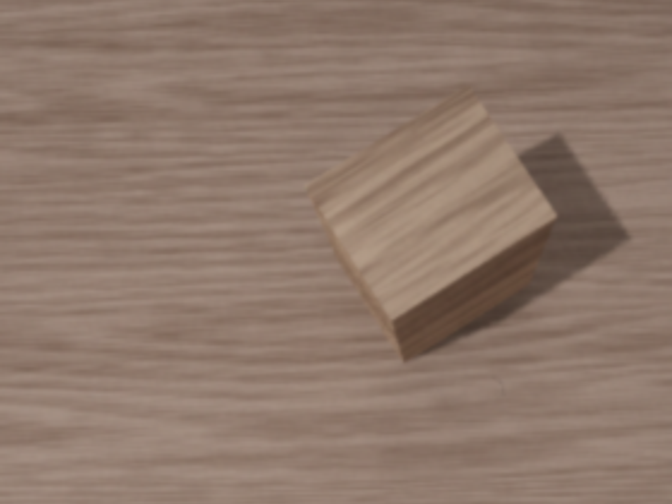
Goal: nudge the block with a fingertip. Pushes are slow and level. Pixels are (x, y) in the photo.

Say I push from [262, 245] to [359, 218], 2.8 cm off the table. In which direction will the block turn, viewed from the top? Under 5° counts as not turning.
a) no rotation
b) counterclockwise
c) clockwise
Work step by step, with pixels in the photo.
In the photo, it goes mostly right.
The center of mass is at [431, 241]. Projected to the push's height, it's at [432, 245].
The push's line passes above the center of mass.
Pushing right, above the center of mass, turns it clockwise.
Answer: c
